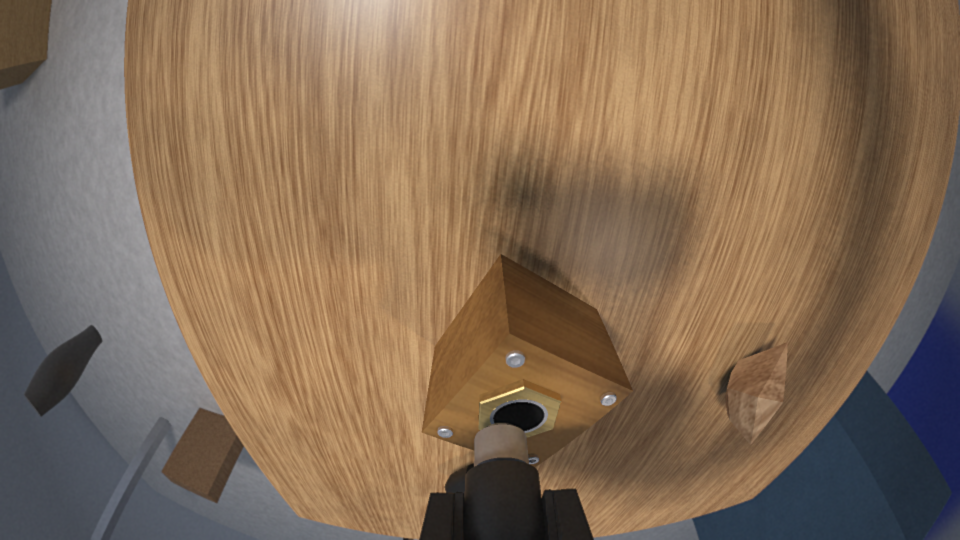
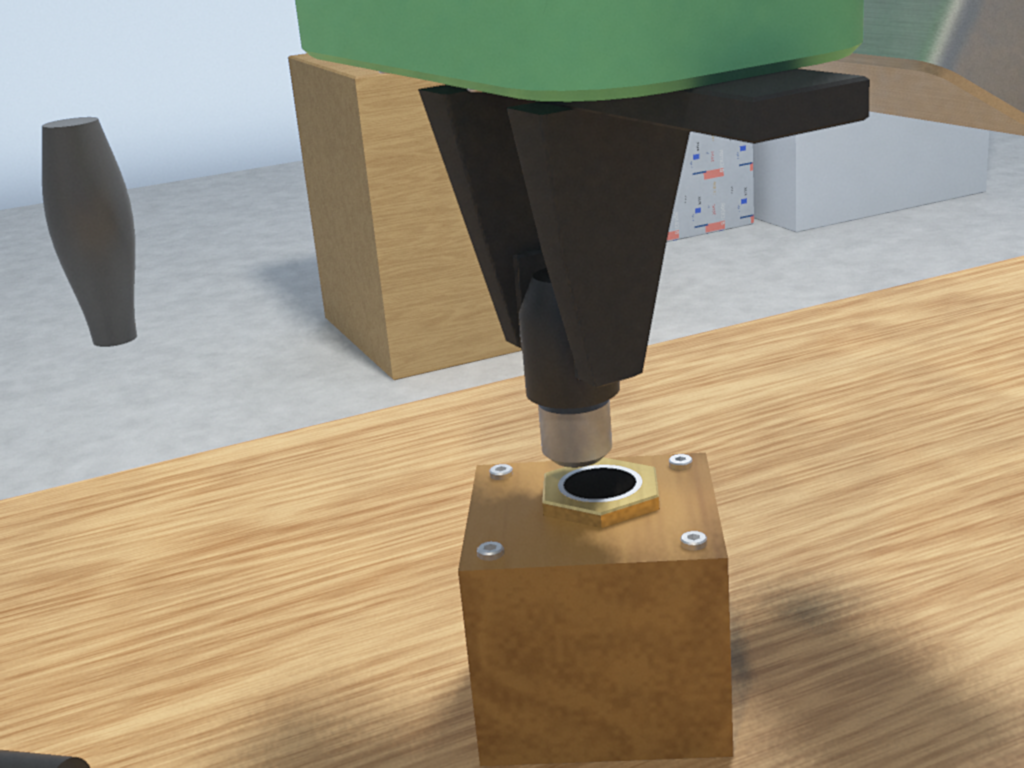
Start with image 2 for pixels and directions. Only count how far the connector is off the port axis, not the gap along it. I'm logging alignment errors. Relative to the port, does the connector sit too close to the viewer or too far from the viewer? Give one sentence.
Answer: It sits too far from the viewer.
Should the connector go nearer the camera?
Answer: Yes
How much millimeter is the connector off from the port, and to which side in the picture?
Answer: 4 mm to the left
